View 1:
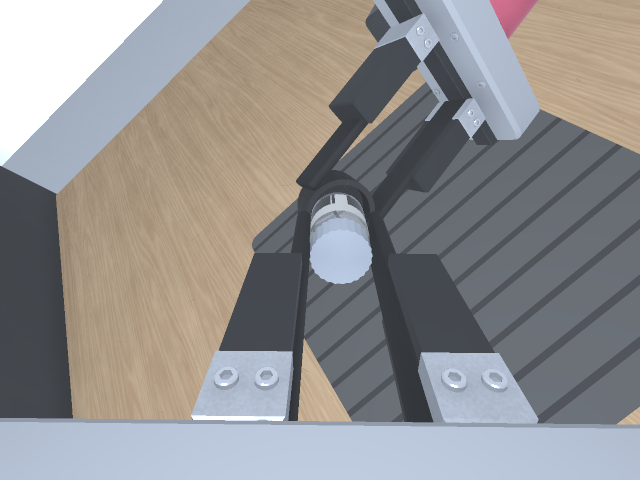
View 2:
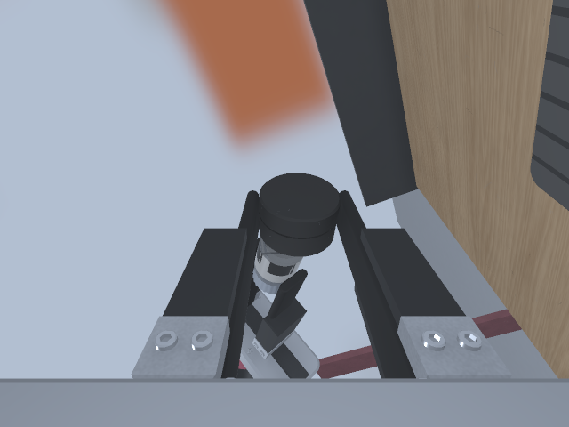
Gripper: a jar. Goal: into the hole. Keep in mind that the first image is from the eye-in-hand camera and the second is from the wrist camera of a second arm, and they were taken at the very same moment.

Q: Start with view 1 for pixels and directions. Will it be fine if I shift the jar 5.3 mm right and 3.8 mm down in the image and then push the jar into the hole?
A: Not yet. Tilt the jar's back end 15° right and 2° up in the image, pivoting on its leading end. Then make that move, and push it straight in.
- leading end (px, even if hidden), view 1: (337, 215)
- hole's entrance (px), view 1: (340, 215)
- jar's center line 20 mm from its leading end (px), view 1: (338, 231)
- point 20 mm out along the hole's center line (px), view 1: (352, 228)
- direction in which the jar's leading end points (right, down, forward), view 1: [0.01, -0.45, 0.89]
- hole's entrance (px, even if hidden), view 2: (296, 229)
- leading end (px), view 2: (284, 240)
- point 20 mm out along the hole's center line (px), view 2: (294, 253)
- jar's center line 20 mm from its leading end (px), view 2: (278, 257)
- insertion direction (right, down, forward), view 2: [0.05, -0.77, -0.64]
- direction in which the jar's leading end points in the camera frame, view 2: [0.19, -0.60, -0.77]
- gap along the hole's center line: 10.4 mm
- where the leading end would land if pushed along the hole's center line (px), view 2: (285, 227)
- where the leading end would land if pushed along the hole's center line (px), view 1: (332, 209)
